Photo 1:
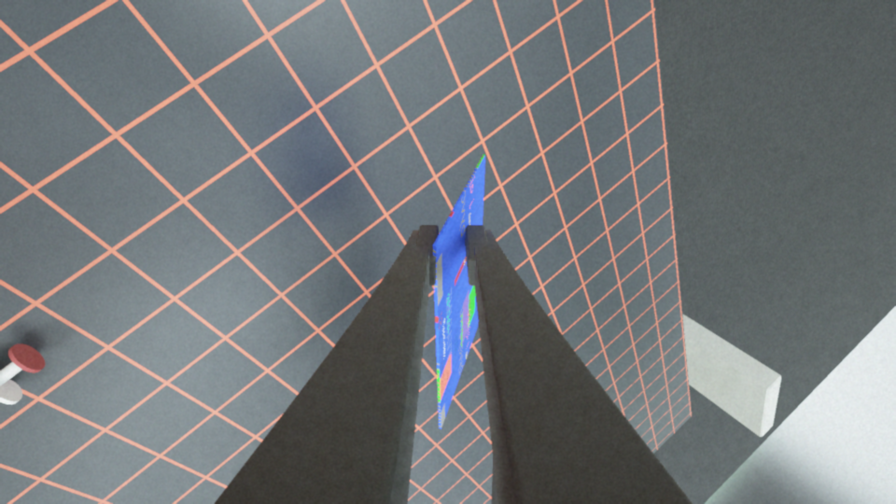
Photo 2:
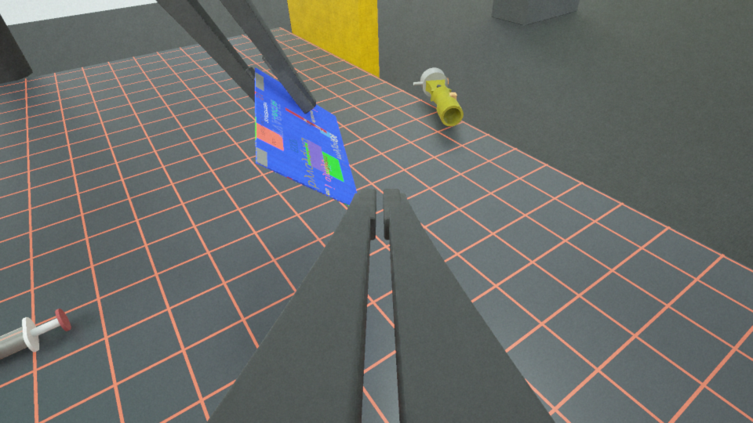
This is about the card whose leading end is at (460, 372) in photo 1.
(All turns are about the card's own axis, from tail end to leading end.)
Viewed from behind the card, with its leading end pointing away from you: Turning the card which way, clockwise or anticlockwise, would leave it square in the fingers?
anticlockwise
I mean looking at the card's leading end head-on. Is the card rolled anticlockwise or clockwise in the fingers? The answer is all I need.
anticlockwise
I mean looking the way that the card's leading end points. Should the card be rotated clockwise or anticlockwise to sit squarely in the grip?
anticlockwise
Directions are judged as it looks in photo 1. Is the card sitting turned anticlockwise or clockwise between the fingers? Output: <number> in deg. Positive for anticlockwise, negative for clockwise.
-17
